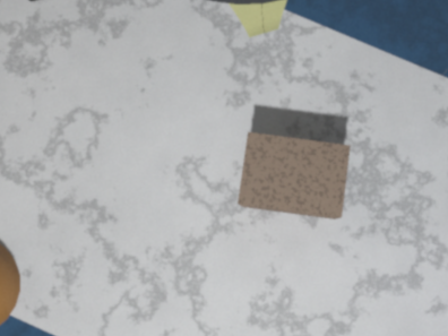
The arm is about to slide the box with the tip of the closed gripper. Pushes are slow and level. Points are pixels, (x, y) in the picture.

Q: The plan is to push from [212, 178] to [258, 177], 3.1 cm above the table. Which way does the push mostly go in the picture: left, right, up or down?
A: right

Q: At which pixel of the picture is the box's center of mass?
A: [293, 178]

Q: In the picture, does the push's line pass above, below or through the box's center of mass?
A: Through it

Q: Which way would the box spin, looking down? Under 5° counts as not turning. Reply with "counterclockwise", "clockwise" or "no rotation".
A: no rotation
